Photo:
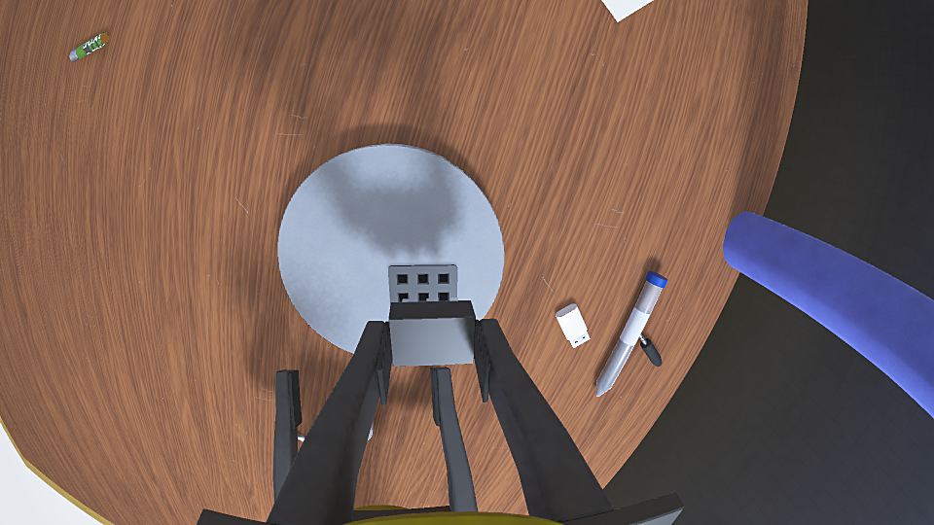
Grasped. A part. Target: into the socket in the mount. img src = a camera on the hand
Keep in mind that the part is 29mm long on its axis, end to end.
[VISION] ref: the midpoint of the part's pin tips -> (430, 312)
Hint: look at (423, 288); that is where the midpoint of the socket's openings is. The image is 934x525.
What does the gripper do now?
Shift the part 4.1 mm left and 1.6 mm farther from the camera. Then slide it straight in.
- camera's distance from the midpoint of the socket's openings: 21.6 cm
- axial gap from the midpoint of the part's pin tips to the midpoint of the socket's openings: 32.2 mm
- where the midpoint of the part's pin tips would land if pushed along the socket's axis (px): (430, 286)
